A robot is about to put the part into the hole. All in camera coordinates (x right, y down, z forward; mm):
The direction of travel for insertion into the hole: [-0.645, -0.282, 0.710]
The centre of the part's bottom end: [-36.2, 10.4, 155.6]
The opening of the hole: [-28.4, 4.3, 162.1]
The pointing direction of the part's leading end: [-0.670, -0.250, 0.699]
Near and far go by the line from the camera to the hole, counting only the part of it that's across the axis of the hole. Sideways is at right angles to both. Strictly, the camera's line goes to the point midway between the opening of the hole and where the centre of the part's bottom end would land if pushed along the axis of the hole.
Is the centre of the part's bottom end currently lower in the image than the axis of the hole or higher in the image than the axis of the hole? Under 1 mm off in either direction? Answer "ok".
lower
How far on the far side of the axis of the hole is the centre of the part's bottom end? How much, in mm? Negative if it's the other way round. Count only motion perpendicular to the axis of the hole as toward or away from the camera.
-6.0
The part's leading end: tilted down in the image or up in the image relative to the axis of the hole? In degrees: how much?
2.3° down
